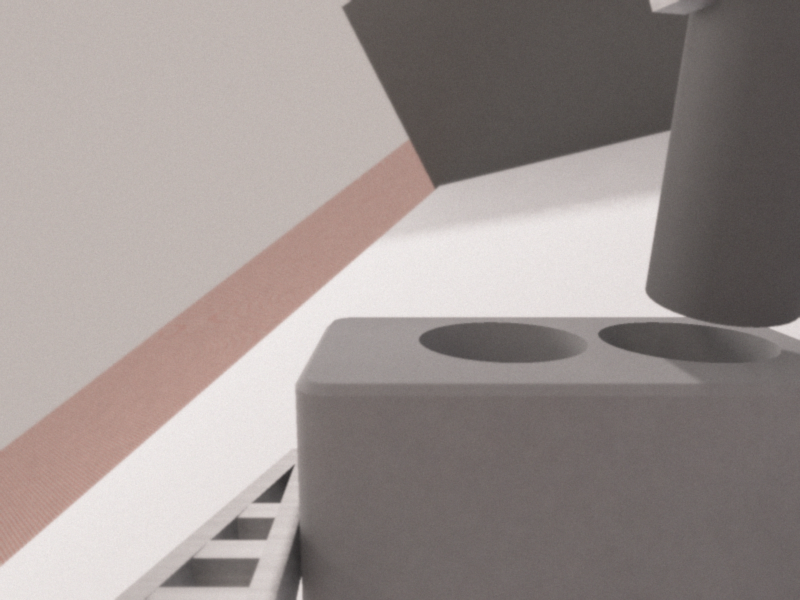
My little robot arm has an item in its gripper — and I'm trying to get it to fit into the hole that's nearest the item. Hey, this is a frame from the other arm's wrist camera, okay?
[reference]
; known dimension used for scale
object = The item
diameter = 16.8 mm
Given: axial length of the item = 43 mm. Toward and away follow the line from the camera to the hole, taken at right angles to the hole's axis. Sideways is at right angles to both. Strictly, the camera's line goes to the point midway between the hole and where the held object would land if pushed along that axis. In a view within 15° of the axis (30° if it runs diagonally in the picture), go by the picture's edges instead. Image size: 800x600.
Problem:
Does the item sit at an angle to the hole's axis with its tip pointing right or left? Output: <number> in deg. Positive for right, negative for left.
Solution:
-5.3
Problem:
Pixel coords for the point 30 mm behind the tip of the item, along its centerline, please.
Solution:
(778, 21)
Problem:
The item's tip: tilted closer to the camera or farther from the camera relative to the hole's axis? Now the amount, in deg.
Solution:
farther, 10.7 degrees
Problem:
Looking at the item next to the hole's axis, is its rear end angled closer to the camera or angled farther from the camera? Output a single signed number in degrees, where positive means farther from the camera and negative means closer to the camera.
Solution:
-10.7
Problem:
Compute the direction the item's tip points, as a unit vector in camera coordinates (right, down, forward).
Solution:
[0.00, 0.92, 0.39]
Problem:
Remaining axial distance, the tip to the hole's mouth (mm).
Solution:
6.0 mm
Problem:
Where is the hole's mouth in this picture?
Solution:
(684, 339)
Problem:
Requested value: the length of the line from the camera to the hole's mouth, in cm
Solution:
8.7 cm
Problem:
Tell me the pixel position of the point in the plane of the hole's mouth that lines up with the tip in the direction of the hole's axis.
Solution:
(715, 347)
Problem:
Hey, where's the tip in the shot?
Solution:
(719, 298)
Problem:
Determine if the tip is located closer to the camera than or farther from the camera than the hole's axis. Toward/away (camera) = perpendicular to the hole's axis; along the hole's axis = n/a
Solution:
closer
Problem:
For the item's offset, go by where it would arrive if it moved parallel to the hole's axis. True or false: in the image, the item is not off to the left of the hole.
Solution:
True
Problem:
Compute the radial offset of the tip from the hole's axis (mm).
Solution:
4.1 mm
